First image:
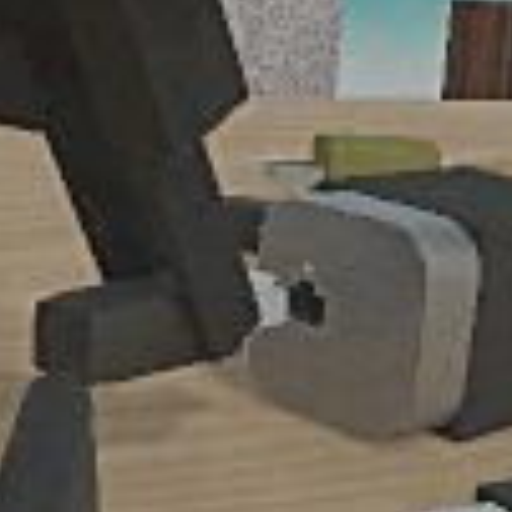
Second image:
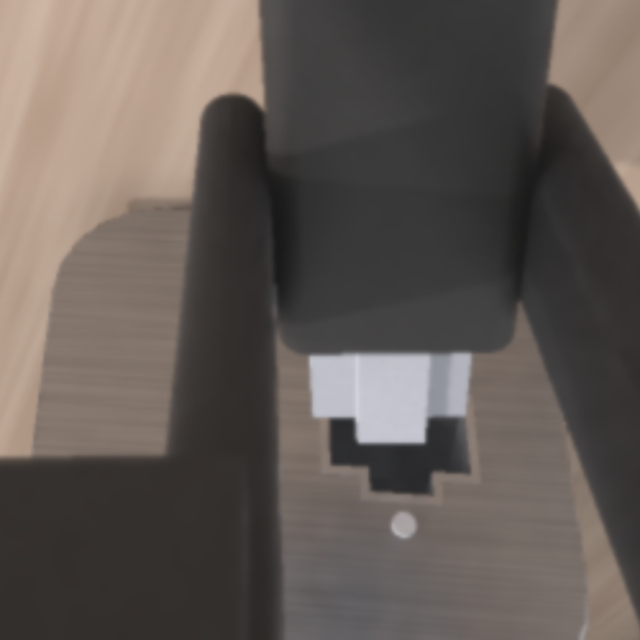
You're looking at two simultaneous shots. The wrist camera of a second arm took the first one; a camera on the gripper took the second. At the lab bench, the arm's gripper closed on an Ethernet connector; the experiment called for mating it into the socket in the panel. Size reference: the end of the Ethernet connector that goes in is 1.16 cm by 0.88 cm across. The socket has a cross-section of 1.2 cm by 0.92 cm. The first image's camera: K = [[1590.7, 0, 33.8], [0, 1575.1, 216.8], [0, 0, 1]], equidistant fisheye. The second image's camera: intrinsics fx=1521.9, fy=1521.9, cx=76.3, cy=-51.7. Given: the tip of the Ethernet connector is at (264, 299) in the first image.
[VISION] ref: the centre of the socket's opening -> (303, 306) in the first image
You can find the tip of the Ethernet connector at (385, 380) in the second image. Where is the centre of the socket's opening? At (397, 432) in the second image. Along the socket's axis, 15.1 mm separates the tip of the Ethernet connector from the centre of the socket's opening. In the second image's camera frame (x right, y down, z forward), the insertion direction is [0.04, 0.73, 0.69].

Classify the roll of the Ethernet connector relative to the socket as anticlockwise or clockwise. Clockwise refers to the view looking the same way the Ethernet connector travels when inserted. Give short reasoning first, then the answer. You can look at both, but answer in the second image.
Across its tip, its midline runs from (311, 381) to (459, 380)
Matched to the socket, that would run from (311, 379) to (460, 382)
So it's rolled about 2° anticlockwise
So: anticlockwise
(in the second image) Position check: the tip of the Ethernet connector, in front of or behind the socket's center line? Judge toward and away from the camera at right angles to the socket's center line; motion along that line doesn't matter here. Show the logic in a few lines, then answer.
The second image: tip at (385, 380), socket at (397, 432)
The first image: tip at (264, 299), socket at (303, 306)
Let g be the gap along the axis, d the offset away from the second image's camera, and s the offset to the right in the second image
s ≈ -1.8 mm
In the second image it looks 3.6 mm out along the axis: 0.5 g + 0.87 d + 0.01 s = 3.6
In the first image it looks -2.7 mm across the axis (down is positive): 0.82 d - 0.57 s = -2.7
Solving: g = 15.1 mm, d = -4.5 mm
So: in front
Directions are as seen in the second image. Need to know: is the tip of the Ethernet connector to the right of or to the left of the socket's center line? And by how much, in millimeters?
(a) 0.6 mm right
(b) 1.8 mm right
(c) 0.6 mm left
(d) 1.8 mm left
d
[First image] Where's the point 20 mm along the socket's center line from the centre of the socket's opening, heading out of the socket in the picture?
(235, 318)
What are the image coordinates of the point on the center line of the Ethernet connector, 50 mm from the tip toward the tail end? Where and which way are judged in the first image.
(86, 337)
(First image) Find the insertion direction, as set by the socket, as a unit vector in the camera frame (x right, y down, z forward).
[0.79, -0.08, 0.61]
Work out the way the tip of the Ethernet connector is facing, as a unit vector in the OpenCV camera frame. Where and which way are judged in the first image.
[0.74, -0.10, 0.67]
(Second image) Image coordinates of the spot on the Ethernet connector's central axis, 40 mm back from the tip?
(395, 32)
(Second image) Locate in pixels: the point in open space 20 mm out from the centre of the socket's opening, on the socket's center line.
(424, 304)
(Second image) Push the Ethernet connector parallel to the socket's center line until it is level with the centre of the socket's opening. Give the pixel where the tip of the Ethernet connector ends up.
(367, 473)
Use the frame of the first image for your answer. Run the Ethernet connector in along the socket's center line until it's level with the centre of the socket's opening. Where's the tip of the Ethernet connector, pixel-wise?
(314, 291)
